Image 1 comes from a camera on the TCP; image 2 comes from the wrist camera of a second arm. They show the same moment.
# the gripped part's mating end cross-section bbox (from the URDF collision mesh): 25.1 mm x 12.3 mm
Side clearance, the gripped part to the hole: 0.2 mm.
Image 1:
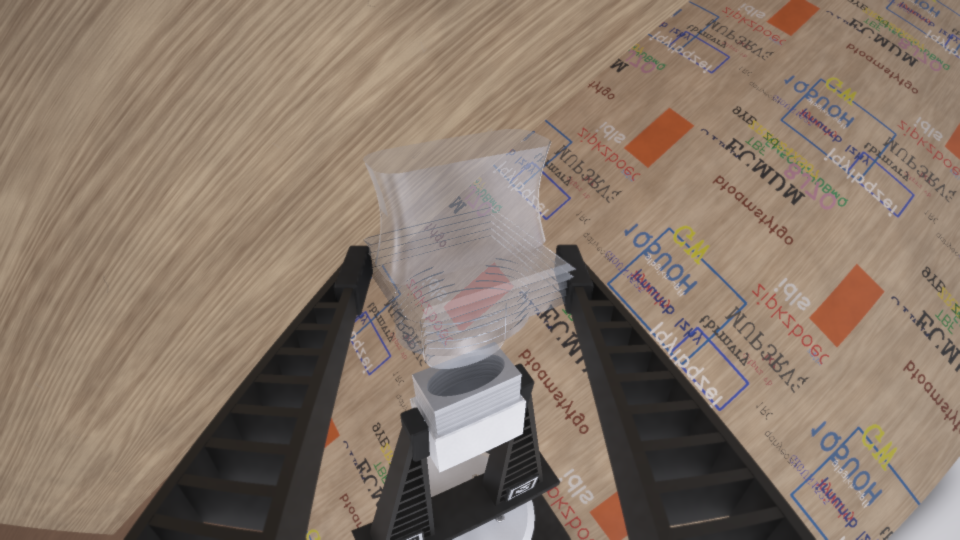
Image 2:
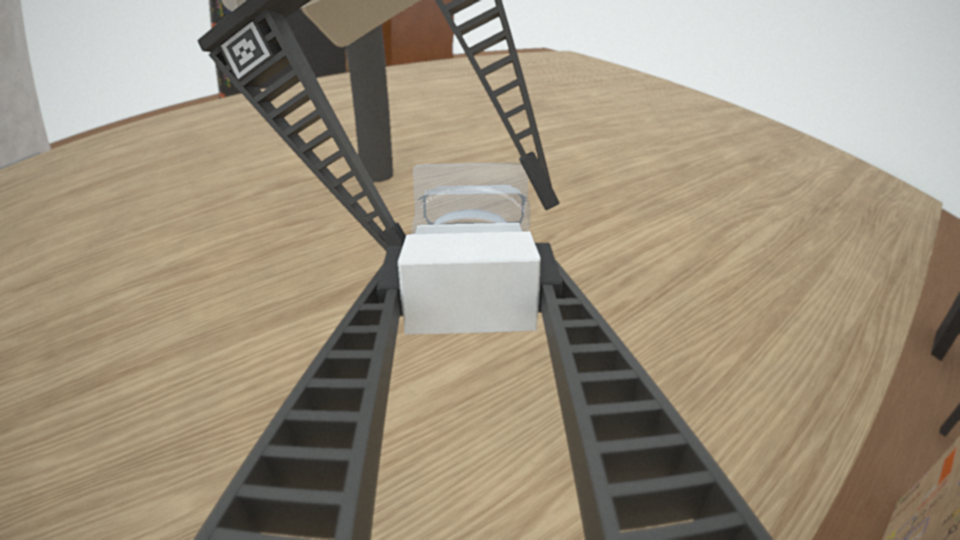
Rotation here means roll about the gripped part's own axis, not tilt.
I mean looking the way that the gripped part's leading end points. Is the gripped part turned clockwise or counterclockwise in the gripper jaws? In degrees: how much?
Counterclockwise, 27°
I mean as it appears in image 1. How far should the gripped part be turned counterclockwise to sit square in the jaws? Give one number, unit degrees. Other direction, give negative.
-27
